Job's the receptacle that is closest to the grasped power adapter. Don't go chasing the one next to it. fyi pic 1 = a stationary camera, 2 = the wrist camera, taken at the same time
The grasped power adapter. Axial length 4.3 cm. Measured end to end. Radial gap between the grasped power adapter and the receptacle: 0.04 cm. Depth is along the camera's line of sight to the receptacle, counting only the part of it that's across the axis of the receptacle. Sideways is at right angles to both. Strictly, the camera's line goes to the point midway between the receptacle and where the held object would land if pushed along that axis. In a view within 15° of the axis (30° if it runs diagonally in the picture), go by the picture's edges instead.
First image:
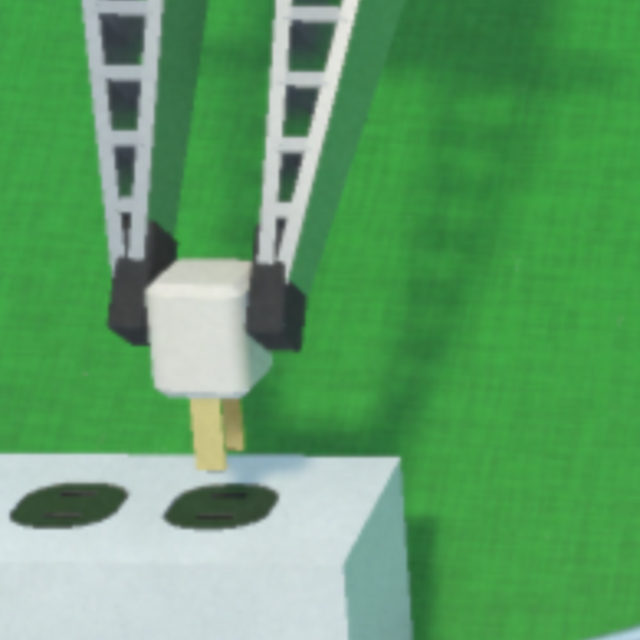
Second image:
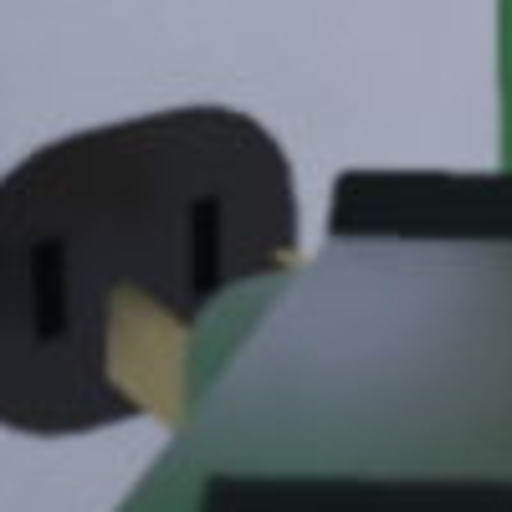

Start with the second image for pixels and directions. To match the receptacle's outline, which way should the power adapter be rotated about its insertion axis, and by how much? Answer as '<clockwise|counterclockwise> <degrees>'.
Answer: counterclockwise 4

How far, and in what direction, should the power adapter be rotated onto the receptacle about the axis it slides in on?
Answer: 4 degrees counterclockwise
